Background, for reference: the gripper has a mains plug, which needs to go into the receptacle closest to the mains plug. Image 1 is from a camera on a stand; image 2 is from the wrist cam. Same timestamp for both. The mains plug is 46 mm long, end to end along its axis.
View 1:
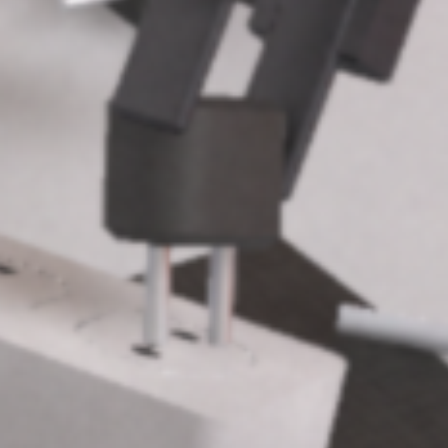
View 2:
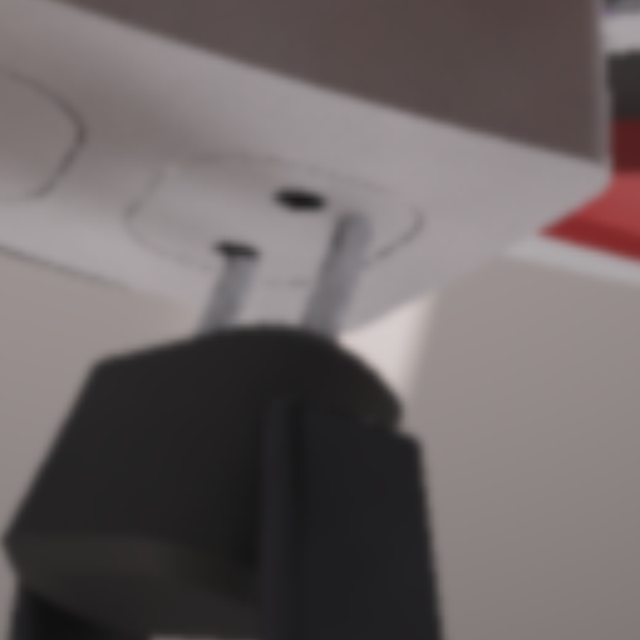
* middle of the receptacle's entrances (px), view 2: (266, 228)
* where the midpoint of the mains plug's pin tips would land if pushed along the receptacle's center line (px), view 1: (185, 351)

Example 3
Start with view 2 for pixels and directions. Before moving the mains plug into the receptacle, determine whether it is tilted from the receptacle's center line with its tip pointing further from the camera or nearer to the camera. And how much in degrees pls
further, 11 degrees

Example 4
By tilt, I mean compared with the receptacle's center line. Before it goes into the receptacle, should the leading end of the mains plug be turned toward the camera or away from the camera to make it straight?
toward
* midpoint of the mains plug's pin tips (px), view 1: (187, 346)
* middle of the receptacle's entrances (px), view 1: (165, 343)

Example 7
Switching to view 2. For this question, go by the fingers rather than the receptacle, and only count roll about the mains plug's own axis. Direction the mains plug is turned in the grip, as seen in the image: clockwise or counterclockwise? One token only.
clockwise

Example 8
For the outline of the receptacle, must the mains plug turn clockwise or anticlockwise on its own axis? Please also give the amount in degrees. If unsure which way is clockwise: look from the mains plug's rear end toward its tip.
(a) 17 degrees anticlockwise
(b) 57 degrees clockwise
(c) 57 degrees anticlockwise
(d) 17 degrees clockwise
a

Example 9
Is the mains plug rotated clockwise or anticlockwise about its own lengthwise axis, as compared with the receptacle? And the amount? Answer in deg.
clockwise, 17 degrees
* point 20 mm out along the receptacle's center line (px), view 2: (238, 394)
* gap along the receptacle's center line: 1.0 mm
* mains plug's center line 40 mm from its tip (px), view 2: (168, 558)
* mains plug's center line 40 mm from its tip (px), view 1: (195, 125)

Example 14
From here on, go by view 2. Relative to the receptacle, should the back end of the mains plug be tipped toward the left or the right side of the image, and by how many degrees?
Toward the right side, 11 degrees

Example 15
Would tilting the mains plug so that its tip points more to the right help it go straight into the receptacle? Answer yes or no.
no
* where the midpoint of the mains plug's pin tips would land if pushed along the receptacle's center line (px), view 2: (298, 236)
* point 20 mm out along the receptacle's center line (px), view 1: (190, 239)

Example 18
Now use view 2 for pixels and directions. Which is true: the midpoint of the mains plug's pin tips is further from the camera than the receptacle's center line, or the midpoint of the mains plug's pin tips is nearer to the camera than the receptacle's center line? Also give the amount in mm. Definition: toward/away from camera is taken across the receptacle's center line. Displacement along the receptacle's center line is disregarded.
further, 1.4 mm
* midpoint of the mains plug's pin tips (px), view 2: (297, 244)

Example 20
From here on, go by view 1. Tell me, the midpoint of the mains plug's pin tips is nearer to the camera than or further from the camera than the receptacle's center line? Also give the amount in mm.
nearer, 1.2 mm
